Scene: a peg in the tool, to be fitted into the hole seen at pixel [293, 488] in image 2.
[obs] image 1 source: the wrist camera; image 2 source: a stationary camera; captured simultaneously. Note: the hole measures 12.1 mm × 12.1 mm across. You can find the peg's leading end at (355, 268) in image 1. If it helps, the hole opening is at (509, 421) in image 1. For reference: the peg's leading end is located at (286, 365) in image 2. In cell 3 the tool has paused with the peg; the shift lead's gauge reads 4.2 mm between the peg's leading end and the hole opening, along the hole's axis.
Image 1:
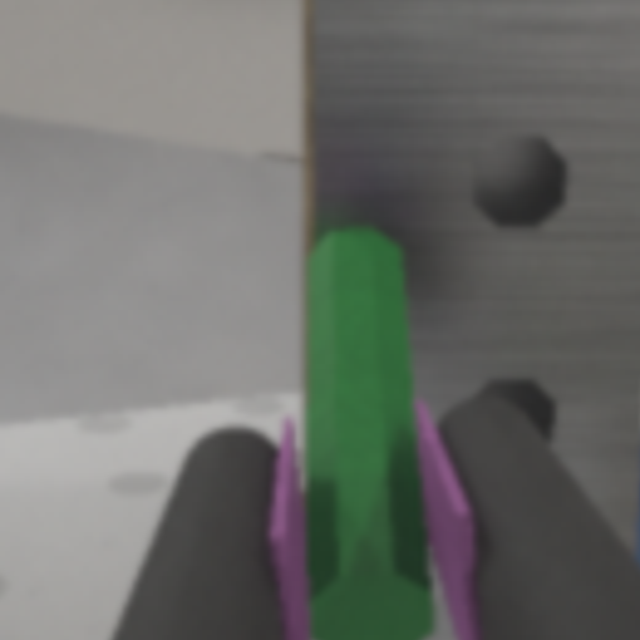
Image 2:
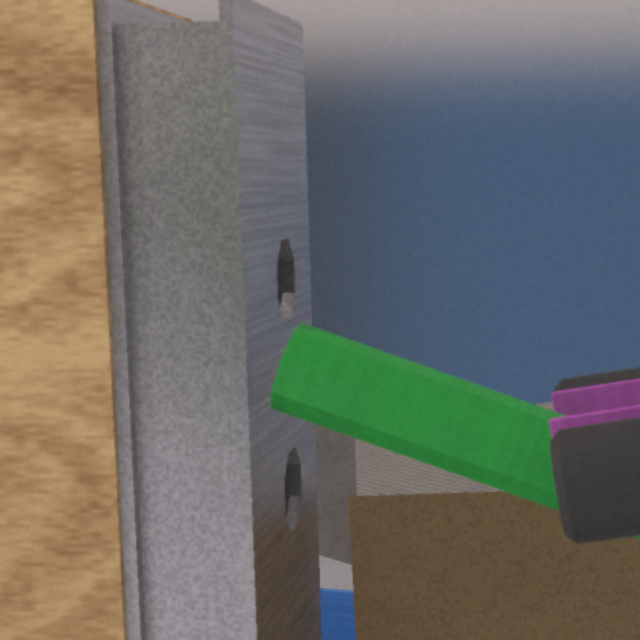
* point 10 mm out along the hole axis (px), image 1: (520, 449)
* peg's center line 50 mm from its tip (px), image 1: (369, 562)
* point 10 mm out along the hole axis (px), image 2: (357, 488)
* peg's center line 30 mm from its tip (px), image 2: (493, 438)
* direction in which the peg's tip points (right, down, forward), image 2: [-0.94, -0.33, 0.05]
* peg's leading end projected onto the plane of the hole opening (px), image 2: (256, 365)
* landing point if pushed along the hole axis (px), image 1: (354, 260)
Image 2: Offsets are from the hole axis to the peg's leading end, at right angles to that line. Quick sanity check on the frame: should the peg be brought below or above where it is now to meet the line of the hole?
Below
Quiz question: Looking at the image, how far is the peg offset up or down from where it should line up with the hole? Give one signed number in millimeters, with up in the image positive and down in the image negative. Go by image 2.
+18 mm
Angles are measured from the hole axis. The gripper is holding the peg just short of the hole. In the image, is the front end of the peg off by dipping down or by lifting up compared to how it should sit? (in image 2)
up
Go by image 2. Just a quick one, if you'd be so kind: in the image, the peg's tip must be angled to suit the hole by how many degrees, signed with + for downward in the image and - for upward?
+19.5°
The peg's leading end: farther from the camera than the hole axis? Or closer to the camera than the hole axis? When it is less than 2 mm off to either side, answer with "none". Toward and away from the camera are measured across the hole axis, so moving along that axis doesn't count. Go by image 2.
closer
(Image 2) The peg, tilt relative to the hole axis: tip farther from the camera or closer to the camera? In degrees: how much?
closer, 3.8 degrees
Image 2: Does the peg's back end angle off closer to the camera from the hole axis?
no
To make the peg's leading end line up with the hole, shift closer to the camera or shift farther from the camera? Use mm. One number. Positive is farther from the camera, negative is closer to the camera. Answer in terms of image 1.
27
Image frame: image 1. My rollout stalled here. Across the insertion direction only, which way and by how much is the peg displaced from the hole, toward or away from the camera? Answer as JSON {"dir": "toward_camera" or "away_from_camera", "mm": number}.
{"dir": "toward_camera", "mm": 27}
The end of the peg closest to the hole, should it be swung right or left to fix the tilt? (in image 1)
It should be swung left.
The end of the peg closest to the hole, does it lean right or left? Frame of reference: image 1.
It leans right.
